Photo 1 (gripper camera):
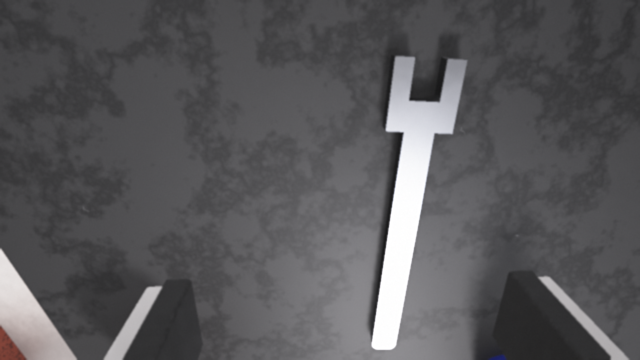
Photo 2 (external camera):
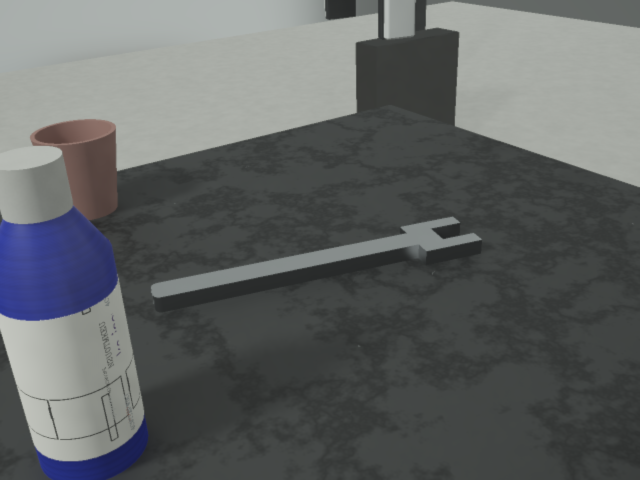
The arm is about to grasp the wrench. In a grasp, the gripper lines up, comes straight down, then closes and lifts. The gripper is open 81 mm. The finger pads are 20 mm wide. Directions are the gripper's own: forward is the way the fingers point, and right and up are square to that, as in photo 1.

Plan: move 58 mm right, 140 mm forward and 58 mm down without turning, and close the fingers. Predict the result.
The fingers miss it, and close on air.

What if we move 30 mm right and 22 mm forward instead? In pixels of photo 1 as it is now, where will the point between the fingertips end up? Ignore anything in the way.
(433, 256)

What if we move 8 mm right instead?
(378, 307)

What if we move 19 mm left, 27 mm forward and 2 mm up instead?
(283, 245)

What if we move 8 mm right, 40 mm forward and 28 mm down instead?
(356, 289)

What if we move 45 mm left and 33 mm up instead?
(155, 201)

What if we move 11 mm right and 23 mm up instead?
(400, 232)
